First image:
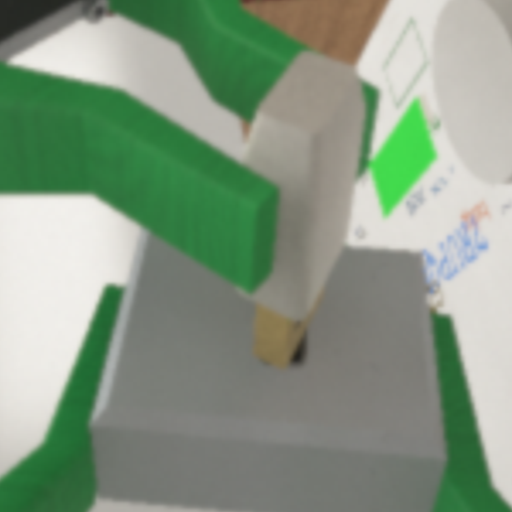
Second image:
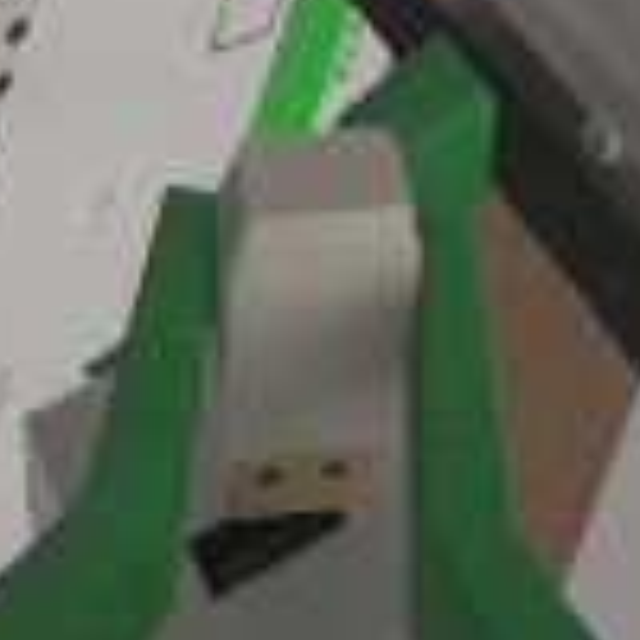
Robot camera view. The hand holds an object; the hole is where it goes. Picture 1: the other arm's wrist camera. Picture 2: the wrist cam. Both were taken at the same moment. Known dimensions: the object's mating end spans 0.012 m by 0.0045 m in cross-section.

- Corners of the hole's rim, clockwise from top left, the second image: (185, 542), (313, 469), (342, 521), (212, 599)
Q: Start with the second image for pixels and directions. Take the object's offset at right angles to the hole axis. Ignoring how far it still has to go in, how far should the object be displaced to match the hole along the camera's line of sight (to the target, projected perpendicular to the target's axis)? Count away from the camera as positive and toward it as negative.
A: -2.2 mm
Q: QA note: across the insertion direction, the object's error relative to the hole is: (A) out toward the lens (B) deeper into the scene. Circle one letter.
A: B
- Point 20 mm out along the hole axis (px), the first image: (293, 213)
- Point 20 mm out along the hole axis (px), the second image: (275, 386)
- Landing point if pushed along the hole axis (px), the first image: (287, 339)
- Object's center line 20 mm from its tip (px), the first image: (298, 217)
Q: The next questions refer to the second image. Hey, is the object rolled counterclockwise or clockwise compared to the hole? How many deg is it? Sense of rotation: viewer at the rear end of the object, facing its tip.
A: 23° clockwise
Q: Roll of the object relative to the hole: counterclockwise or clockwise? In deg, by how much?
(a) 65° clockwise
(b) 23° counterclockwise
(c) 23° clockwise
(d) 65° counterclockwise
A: c
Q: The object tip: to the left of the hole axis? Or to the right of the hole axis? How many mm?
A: 2.3 mm right
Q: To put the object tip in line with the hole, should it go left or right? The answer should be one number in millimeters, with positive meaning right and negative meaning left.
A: -2.3
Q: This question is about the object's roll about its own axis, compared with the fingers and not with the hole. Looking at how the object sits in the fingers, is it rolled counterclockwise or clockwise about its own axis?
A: Counterclockwise
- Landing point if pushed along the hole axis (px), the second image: (293, 507)
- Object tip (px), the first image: (289, 324)
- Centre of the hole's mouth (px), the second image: (264, 531)
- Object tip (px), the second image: (295, 486)
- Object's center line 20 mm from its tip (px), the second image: (307, 337)
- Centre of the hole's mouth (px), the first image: (284, 317)
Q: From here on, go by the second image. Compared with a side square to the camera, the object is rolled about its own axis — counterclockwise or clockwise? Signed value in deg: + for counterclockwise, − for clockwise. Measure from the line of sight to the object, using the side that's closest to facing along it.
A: 12
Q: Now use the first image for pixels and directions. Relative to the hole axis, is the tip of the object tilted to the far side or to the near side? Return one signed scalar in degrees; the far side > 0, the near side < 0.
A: 0
